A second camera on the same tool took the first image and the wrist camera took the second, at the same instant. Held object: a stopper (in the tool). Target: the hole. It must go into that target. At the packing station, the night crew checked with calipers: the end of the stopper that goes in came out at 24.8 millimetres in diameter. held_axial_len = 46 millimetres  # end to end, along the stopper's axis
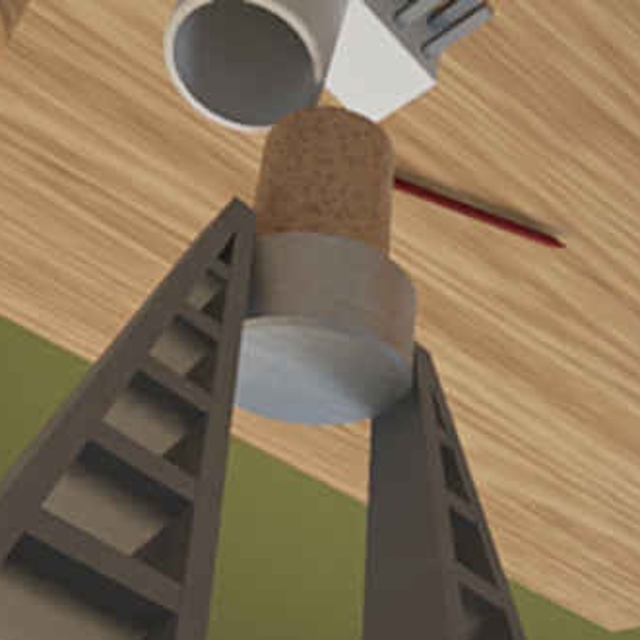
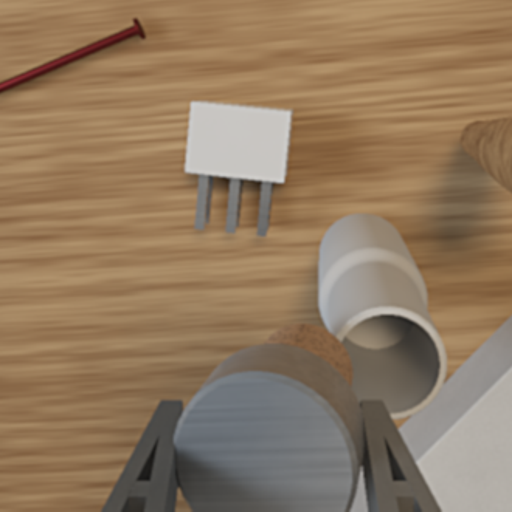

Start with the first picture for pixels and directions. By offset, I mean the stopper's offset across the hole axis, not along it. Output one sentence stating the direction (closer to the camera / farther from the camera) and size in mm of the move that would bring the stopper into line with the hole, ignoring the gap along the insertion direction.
Move it 7.9 mm closer to the camera.
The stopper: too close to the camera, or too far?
Too far
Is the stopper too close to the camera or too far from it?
Too far
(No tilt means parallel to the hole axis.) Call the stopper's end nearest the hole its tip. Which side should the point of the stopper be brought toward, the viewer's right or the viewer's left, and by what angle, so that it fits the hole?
The viewer's right, 7°
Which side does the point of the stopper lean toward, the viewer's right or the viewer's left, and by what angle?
The viewer's left, 7°
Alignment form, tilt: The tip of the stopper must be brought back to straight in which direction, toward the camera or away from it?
The tip must be brought back 4° away from the camera.
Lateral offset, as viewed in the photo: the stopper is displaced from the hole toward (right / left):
Right
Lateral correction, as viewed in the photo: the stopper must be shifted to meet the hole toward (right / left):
Left
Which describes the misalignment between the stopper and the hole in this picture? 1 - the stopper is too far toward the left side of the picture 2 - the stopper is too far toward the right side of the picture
2
